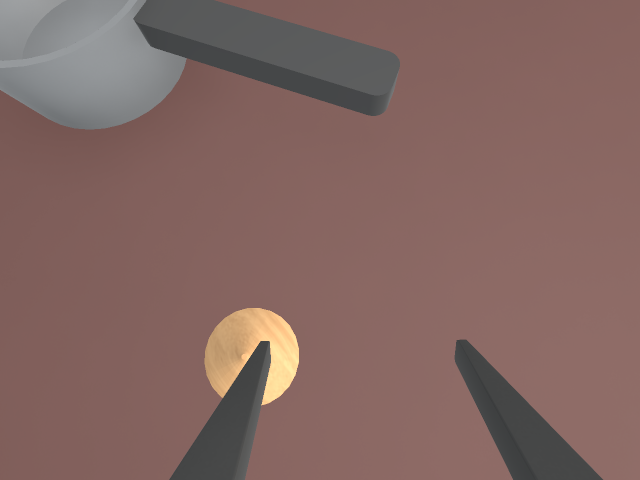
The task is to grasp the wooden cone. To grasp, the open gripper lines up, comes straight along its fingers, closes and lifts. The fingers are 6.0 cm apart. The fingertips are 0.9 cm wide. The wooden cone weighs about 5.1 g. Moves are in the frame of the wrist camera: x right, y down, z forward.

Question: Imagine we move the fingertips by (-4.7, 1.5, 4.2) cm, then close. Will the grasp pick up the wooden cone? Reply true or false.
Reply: false

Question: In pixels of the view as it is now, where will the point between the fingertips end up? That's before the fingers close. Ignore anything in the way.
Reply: (244, 357)

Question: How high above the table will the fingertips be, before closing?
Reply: 1.0 cm
